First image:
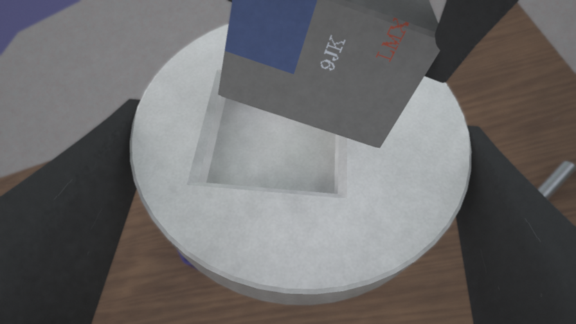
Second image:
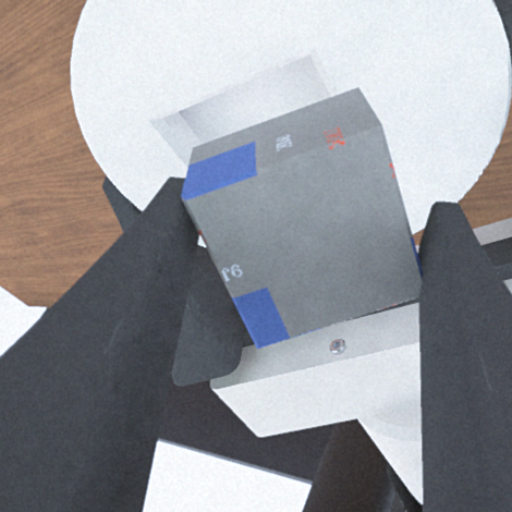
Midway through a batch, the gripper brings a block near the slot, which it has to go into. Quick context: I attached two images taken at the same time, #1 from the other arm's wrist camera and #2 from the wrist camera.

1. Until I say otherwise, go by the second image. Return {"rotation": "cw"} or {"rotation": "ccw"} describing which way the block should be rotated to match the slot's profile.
{"rotation": "ccw"}
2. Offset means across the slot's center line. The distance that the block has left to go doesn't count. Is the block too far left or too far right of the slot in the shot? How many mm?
Right, 6.9 mm
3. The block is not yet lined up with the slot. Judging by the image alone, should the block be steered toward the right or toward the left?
Toward the left
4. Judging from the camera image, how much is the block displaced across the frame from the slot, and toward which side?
6.9 mm toward the right
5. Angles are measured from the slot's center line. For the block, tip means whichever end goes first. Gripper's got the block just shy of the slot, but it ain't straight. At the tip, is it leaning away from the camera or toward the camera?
Away
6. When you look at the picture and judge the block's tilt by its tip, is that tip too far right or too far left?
The tip is too far left.
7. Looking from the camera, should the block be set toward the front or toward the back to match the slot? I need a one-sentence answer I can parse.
It should be set toward the back.
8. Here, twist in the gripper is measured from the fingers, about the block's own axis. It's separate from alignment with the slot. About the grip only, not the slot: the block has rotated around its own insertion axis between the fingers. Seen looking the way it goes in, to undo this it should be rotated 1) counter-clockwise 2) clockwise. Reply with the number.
2
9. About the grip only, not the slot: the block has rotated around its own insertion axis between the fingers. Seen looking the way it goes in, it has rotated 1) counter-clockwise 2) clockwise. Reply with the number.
1
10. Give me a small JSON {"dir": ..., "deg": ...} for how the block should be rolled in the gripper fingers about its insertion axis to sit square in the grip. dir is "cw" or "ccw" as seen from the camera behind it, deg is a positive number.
{"dir": "cw", "deg": 23}
